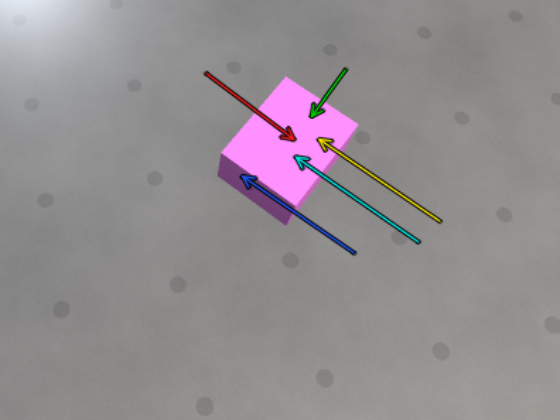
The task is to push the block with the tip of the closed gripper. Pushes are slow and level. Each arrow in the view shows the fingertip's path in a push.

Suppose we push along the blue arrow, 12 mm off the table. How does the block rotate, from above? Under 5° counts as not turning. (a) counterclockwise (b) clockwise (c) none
b
